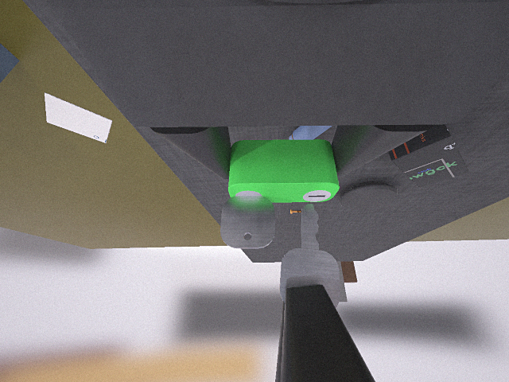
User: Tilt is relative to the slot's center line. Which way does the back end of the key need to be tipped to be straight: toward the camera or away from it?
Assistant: The back end needs to be tipped toward the camera.
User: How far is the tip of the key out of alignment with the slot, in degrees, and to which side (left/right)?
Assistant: 7 degrees, right
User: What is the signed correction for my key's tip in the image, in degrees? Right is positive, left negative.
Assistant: -7°
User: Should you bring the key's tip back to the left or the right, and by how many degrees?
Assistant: The left, 7°
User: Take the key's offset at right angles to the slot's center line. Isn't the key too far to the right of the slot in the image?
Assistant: No
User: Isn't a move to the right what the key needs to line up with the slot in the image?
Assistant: Yes
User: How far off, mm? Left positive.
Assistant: 4 mm
